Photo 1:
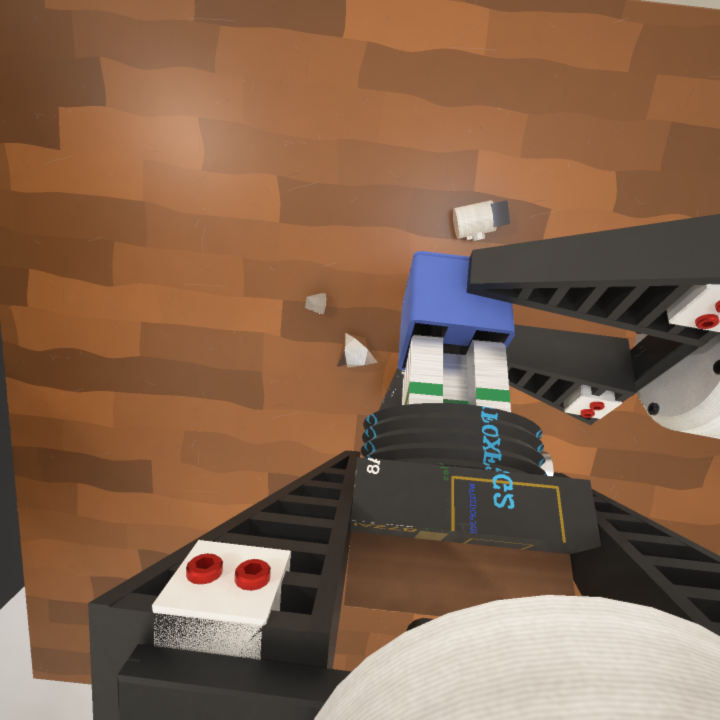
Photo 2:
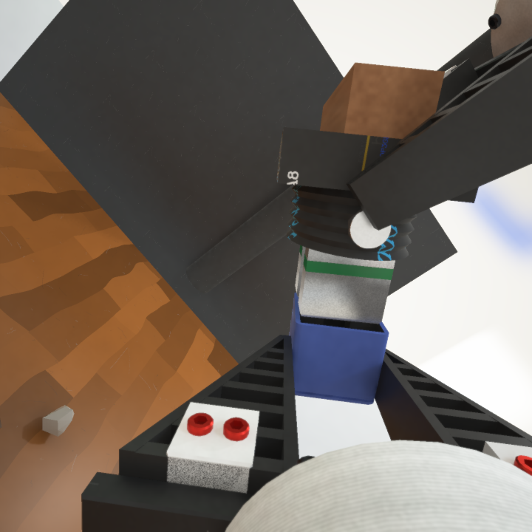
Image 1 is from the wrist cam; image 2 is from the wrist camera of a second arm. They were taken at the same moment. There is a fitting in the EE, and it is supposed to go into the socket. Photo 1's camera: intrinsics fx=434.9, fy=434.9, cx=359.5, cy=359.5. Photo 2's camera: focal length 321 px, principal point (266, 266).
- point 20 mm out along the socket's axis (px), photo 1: (451, 402)
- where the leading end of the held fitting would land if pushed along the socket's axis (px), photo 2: (332, 310)
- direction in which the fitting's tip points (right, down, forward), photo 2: [-0.10, 0.95, 0.28]
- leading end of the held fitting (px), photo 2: (333, 304)
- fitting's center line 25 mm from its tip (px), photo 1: (450, 425)
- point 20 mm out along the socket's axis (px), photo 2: (344, 265)

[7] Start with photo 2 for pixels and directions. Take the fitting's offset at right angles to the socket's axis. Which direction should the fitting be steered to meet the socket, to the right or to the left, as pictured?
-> It should be steered to the right.

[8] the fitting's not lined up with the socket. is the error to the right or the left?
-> to the left
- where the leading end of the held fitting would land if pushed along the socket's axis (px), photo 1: (449, 354)

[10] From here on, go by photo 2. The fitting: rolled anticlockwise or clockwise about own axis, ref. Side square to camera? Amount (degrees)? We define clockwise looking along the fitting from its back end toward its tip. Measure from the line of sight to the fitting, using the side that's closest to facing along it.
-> 13° anticlockwise
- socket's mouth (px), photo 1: (451, 352)

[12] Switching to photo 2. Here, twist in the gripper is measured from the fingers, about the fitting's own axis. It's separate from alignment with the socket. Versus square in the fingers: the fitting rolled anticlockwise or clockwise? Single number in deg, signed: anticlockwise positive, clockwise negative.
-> 0

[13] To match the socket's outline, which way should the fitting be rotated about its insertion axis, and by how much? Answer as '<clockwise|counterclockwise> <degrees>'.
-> clockwise 3
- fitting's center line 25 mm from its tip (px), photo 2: (343, 247)
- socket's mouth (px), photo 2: (336, 310)
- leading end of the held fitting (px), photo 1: (449, 360)
